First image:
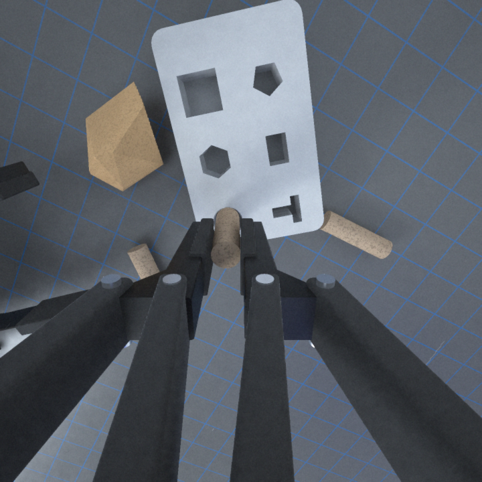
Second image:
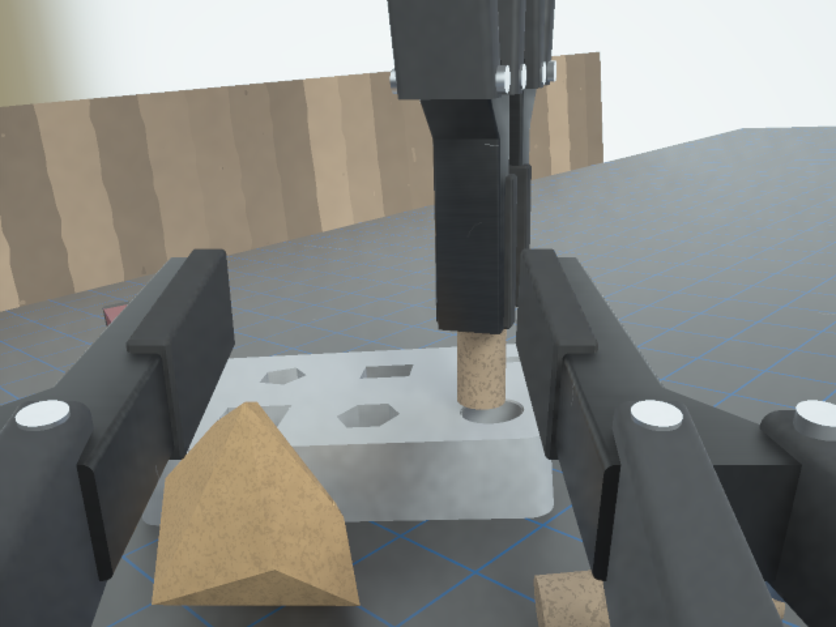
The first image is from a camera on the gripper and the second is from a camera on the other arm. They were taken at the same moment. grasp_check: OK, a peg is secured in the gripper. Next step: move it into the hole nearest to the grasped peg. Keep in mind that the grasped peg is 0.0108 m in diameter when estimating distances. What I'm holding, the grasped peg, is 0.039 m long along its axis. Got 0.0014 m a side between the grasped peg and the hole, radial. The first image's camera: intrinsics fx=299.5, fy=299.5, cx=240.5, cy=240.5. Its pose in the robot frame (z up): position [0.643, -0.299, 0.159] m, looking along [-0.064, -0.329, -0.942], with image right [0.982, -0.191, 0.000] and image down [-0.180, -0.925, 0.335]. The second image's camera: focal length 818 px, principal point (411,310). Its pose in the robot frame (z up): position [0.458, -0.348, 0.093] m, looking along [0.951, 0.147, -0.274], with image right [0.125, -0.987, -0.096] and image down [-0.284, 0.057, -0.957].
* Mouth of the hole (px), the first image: (228,221)
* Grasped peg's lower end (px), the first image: (227,218)
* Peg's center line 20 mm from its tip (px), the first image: (227,234)
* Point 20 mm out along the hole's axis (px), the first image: (226,234)
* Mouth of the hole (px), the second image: (491,410)
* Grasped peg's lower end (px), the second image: (481,400)
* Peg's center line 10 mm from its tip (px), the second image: (481,358)
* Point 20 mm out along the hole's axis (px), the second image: (485,326)
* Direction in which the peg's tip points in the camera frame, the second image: [0.01, 0.96, 0.28]
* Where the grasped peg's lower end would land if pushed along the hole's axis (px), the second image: (481,409)
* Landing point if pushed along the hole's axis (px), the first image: (228,217)
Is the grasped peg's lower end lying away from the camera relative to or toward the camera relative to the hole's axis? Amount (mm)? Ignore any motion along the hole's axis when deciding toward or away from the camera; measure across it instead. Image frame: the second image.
Away, 0.7 mm
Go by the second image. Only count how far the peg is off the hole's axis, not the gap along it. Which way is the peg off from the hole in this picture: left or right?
left
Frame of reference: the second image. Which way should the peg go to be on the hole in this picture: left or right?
right
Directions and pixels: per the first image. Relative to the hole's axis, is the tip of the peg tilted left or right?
Left
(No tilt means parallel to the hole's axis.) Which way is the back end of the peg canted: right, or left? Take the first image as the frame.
It's canted right.
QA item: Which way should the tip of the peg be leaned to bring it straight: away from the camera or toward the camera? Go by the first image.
The tip should be leaned 4° away from the camera.
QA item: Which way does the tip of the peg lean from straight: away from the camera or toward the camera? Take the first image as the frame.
The tip leans 4° toward the camera.
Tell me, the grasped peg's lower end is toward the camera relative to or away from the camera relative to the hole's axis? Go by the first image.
Toward
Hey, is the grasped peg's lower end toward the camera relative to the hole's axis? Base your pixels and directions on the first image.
Yes
